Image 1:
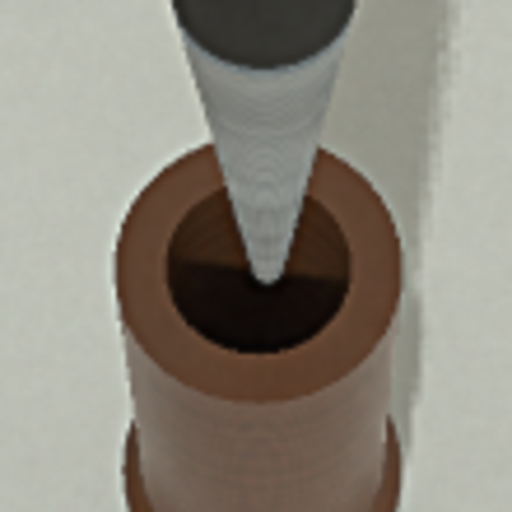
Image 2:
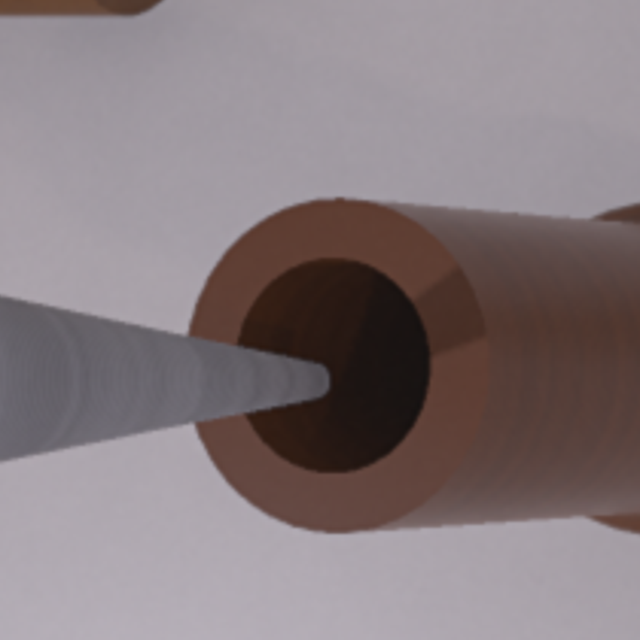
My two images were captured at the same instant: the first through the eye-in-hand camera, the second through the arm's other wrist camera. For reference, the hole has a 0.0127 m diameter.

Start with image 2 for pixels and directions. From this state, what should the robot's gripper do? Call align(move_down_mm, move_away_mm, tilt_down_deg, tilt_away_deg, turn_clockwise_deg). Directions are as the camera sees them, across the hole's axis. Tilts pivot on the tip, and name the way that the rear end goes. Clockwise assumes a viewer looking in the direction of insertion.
align(-0.9, -0.1, 0, 0, 0)
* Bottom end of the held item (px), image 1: [267, 267]
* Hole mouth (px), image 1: [258, 267]
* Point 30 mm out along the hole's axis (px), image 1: [254, 60]
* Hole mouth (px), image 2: [329, 365]
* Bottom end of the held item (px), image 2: [313, 380]
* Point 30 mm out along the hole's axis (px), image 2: [12, 362]
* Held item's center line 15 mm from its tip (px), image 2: [164, 379]
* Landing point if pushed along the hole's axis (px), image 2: [327, 380]
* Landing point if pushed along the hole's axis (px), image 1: [268, 275]
